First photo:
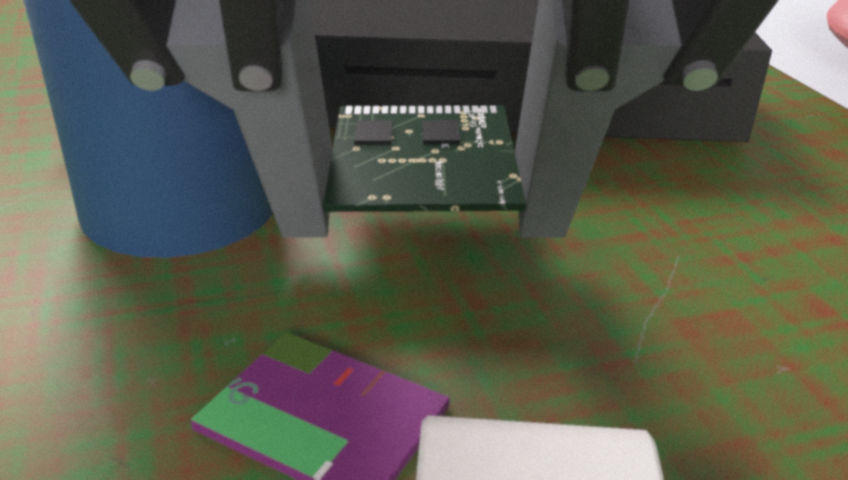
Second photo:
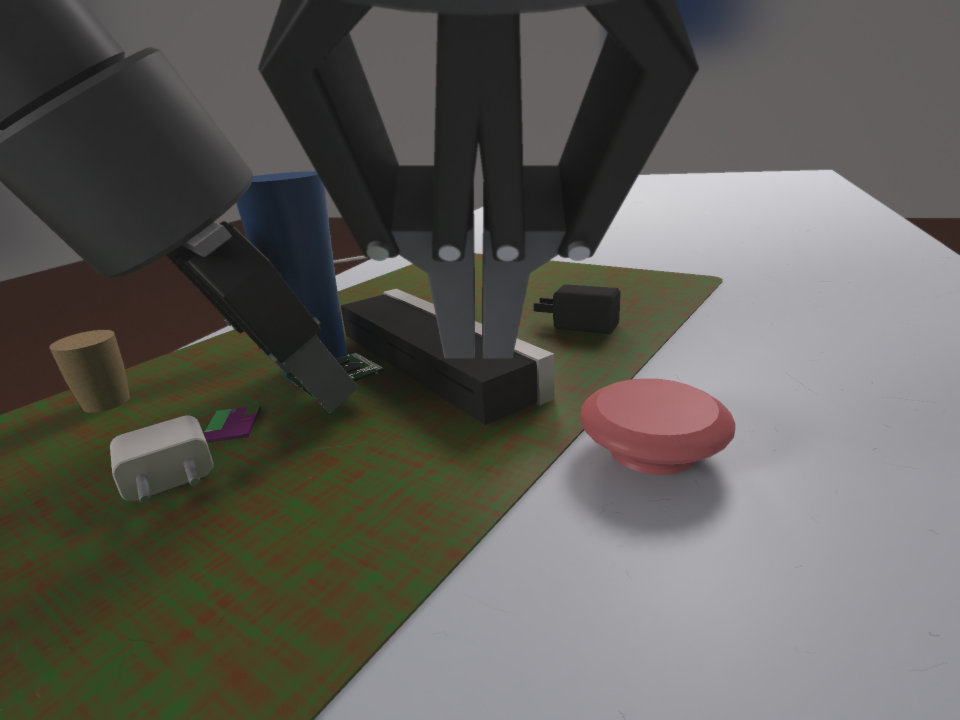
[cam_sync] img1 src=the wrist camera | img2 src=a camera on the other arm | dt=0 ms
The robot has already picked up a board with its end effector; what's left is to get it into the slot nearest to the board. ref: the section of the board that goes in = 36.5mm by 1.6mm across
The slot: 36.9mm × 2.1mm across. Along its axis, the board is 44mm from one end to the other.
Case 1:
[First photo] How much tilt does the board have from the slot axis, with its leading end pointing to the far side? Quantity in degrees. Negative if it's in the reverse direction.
0
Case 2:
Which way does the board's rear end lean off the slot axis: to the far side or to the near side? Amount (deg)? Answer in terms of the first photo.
0 degrees
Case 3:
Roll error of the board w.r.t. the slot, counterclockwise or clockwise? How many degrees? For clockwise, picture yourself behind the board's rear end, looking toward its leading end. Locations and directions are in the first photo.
counterclockwise, 1 degree
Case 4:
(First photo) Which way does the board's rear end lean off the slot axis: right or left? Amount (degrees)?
right, 2 degrees
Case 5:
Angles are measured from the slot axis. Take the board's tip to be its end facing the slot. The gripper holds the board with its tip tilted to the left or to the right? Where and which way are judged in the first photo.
The tip is tilted to the left.
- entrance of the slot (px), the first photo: (420,73)
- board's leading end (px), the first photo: (422,109)
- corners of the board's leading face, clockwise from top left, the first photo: (340,106), (503,105), (503,111), (340,112)
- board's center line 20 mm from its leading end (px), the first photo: (423,148)
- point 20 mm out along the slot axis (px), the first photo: (417,106)
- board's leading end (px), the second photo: (369,361)
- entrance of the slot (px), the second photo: (400,350)
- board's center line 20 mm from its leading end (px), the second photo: (338,371)
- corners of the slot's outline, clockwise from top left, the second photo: (386,340), (415,357), (416,361), (387,343)
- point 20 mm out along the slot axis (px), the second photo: (371,360)
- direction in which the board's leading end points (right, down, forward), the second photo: [0.78, -0.30, 0.55]
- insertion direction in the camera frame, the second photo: [0.81, -0.29, 0.52]
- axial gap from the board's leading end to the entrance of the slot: 21 mm
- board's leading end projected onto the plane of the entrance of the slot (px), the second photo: (401,351)
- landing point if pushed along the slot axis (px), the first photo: (424,73)
